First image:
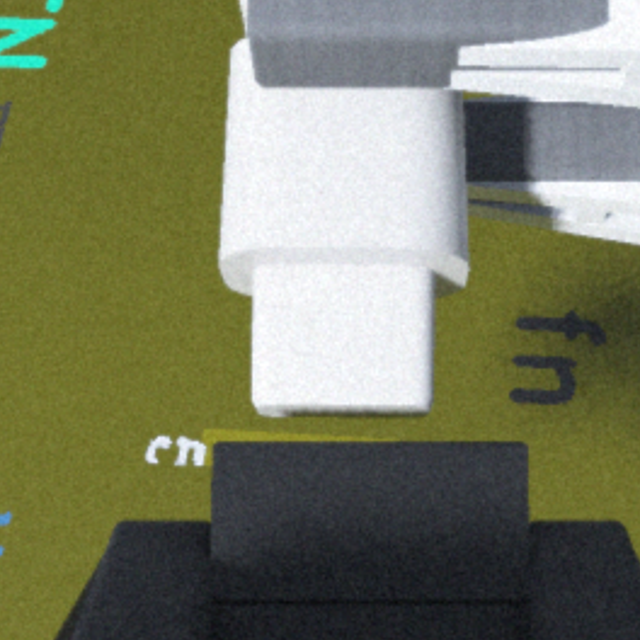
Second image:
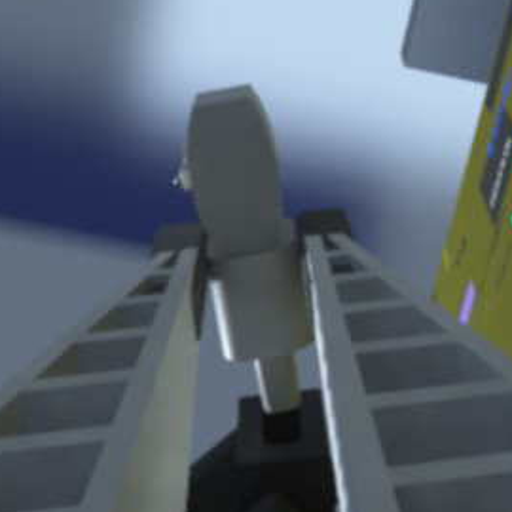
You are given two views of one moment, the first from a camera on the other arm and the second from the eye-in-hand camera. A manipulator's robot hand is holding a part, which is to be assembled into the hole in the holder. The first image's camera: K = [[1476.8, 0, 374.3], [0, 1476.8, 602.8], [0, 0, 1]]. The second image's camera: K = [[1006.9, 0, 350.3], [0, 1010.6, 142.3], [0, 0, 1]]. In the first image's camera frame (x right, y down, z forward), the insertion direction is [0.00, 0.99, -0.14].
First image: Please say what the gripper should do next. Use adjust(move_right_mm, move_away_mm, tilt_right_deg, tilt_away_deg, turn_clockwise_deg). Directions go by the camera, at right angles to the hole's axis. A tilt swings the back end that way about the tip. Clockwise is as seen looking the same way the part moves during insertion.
adjust(2.1, -0.6, -1, 5, 0)
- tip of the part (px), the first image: [343, 411]
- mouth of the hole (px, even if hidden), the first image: [370, 463]
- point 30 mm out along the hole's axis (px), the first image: [370, 99]
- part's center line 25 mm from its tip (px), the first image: [346, 97]
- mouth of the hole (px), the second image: [281, 422]
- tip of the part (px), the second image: [282, 391]
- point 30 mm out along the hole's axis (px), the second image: [263, 248]
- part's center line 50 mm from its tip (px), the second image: [222, 99]
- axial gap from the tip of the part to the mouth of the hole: 4.4 mm
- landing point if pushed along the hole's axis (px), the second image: [284, 415]
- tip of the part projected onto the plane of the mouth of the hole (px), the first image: [342, 465]

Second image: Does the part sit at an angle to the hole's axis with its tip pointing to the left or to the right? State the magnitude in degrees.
right, 5°
